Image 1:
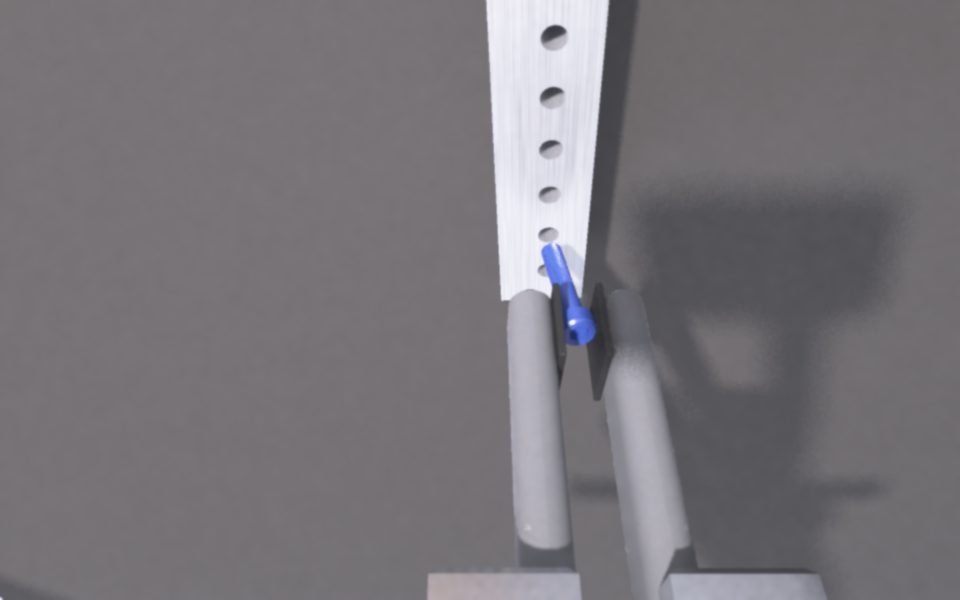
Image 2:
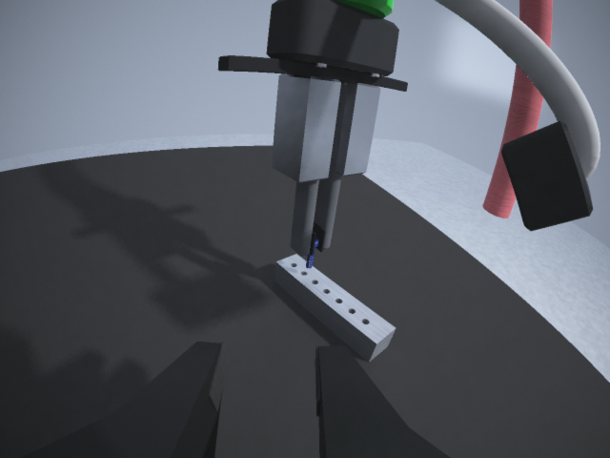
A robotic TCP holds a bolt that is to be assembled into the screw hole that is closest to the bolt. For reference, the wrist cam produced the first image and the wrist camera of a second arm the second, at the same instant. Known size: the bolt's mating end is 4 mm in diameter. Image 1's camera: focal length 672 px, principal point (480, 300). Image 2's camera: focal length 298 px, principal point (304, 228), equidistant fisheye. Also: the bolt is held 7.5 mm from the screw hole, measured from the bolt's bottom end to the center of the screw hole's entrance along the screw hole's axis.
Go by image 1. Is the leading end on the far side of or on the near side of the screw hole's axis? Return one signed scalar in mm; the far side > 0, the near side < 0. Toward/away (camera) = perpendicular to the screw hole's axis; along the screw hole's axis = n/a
-3.2
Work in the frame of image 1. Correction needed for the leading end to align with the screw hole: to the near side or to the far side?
far side
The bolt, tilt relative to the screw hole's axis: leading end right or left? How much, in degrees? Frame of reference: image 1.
left, 8 deg
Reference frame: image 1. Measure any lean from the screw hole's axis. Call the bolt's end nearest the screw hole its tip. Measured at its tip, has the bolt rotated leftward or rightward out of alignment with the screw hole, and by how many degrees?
Leftward, 8°
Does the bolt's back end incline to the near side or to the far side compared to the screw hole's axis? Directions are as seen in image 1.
near side
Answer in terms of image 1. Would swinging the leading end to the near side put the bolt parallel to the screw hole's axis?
yes
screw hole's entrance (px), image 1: (548, 234)
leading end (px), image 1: (550, 250)
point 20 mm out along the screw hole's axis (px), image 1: (556, 312)
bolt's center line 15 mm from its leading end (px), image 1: (568, 301)
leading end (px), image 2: (308, 266)
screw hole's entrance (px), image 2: (304, 273)
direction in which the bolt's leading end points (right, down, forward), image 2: [-0.11, 0.75, 0.65]
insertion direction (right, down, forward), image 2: [-0.11, 0.87, 0.49]
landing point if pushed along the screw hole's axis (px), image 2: (307, 275)
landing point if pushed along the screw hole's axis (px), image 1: (548, 223)
